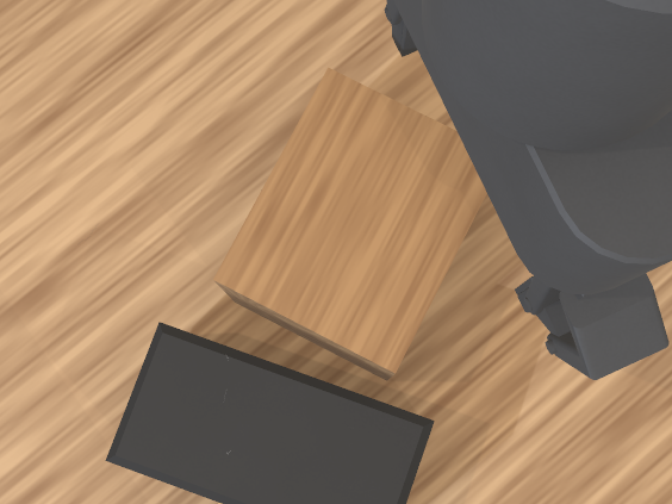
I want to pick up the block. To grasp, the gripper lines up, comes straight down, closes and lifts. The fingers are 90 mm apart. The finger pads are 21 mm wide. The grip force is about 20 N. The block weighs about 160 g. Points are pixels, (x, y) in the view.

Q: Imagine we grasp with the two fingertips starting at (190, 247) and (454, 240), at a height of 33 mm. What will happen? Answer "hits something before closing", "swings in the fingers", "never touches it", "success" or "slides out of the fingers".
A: hits something before closing
